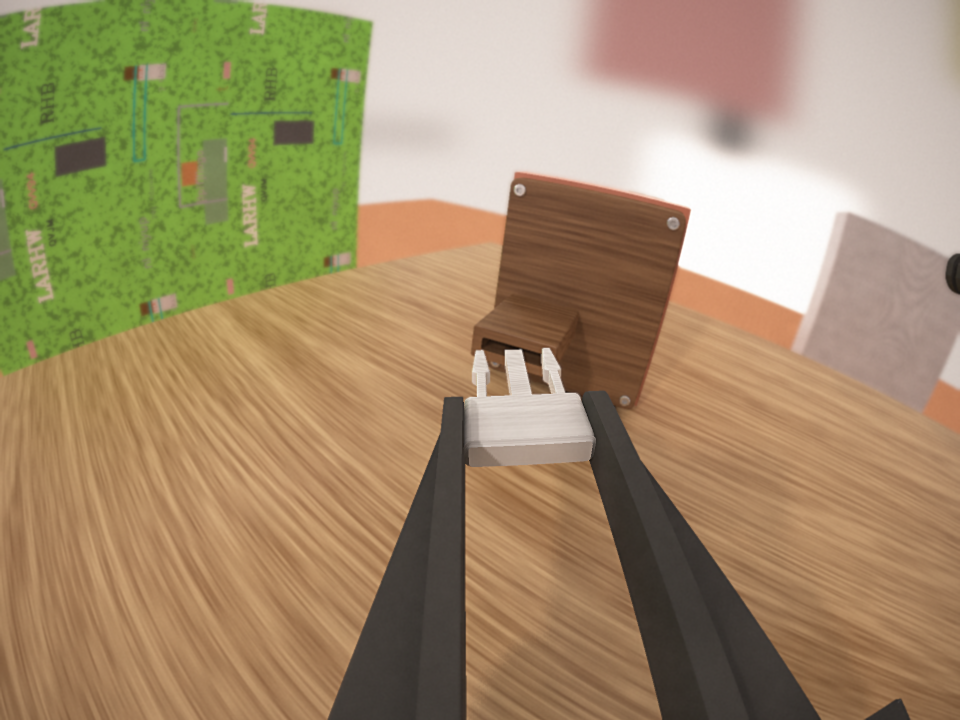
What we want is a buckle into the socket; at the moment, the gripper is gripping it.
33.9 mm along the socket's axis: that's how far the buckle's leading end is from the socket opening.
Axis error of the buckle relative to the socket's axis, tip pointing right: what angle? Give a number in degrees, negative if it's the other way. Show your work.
Tip at (513, 356)
30 mm back along its center line: (523, 414)
If it were straight, that would be at (473, 403)
The difference has a component of 47.8 px right
At about 3.91 px/mm, that's 47.8 / 3.91 = 12.2 mm
Its tail end leans asin(12.2 / 30) = 24° that way, so its tip points left
Answer: -24
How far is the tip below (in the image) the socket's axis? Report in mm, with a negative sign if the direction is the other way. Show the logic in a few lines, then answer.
Tip at (513, 356), socket at (511, 351)
Gap along the axis ≈ 33.9 mm
Pushed straight in, it lands at (542, 320)
Its miss has a component of 36.2 px toward the top of the picture
Scale that way ≈ 2.43 px/mm
Offset = 36.2 / 2.43 = 14.9 mm
Answer: -14.9
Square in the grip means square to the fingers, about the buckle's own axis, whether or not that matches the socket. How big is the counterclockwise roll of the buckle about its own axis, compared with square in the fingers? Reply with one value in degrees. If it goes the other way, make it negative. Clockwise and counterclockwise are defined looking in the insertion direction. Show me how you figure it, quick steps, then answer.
Across its tip, its midline runs from (475, 357) to (549, 354)
Square in the fingers, that would run from (475, 357) to (549, 354)
So it's rolled about 0°
Answer: 0
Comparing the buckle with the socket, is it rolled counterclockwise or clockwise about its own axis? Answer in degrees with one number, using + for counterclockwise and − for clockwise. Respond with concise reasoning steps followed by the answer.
Across its tip, its midline runs from (475, 357) to (549, 354)
Matched to the socket, that would run from (475, 352) to (549, 359)
So it's rolled about 8° counterclockwise
Answer: 8
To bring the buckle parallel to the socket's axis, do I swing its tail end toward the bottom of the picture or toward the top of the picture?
up
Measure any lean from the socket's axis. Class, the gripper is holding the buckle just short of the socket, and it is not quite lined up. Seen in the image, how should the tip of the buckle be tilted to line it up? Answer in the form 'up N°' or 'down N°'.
down 3°
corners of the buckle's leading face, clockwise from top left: (475, 350), (550, 347), (549, 361), (476, 364)
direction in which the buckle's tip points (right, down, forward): [-0.02, -0.48, 0.88]
